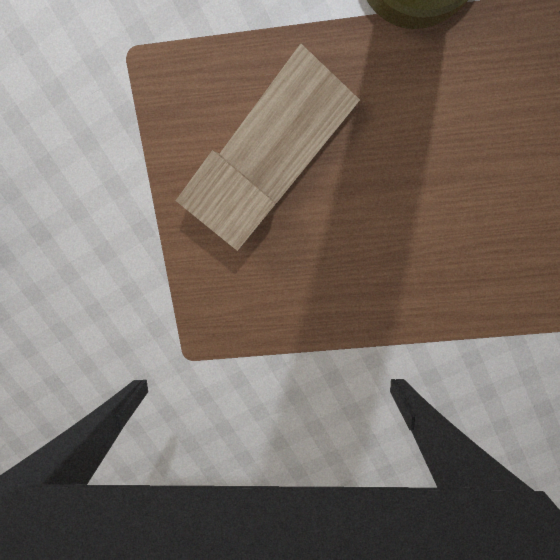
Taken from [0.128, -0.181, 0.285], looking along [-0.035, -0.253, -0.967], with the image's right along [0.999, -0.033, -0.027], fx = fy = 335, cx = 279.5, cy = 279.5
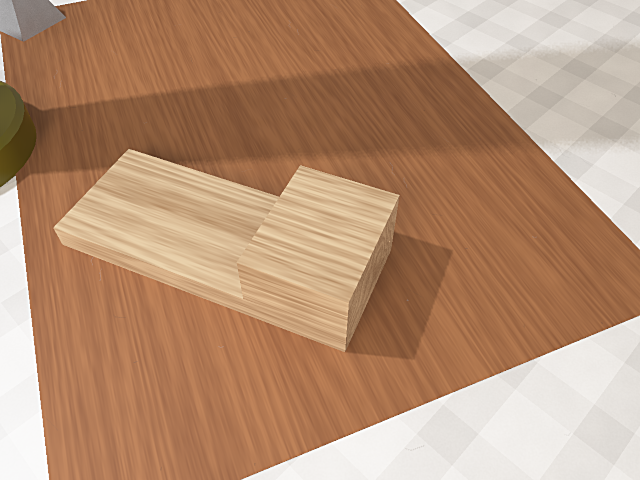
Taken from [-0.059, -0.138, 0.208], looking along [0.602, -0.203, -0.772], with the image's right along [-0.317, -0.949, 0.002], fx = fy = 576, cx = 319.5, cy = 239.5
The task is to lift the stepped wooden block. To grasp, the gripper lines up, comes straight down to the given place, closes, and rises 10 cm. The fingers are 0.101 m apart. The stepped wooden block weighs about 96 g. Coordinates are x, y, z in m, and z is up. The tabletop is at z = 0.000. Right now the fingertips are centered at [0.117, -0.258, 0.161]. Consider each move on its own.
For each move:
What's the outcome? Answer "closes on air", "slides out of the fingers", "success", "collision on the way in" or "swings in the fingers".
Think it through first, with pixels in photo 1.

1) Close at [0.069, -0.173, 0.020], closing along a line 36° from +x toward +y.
Open fingertips: [164, 224] and [264, 140]
Their height above the table: 0.020 m
Way in: clear.
The fingers overlap it by 0.016 m from their tips.
Width at the pads: 0.046 m
Once gripped, the pads press on it about 10° from head-on.
Weight: about 96 g
Center of mass: [253, 171], 0.036 m horizontally from the middle of where it's gripped
The pads can hold that.
Answer: success

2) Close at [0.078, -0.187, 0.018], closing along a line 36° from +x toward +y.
Open fingertips: [177, 241] and [276, 160]
Their height above the table: 0.018 m
Way in: clear.
The fingers overlap it by 0.018 m from their tips.
Width at the pads: 0.046 m
Once gripped, the pads press on it about 10° from head-on.
Weight: about 96 g
Center of mass: [253, 171], 0.030 m horizontally from the middle of where it's gripped
The pads can hold that.
Answer: success

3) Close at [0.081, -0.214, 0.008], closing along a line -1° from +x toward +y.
Open fingertips: [173, 236] and [295, 234]
Their height above the table: 0.008 m
Way in: clear.
The fingers overlap it by 0.028 m from their tips.
They meet a corner or a slope.
That's too steep for friction to hold.
Answer: slides out of the fingers

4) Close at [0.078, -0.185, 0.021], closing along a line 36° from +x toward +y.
Open fingertips: [177, 239] and [277, 157]
Their height above the table: 0.021 m
Way in: clear.
The fingers overlap it by 0.016 m from their tips.
Width at the pads: 0.046 m
Once gripped, the pads press on it about 10° from head-on.
Weight: about 96 g
Center of mass: [253, 171], 0.033 m horizontally from the middle of where it's gripped
The pads can hold that.
Answer: success
